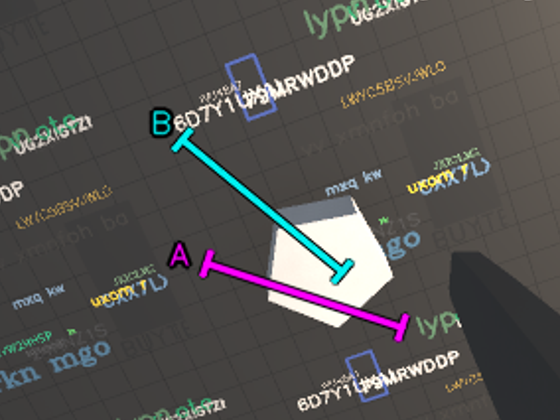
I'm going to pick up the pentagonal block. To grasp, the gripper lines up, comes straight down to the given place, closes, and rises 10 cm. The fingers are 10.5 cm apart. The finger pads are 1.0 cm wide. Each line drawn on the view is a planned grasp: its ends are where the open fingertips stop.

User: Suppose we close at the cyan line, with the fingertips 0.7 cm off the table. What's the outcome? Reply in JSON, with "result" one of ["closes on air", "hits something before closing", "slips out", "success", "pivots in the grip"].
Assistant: {"result": "hits something before closing"}
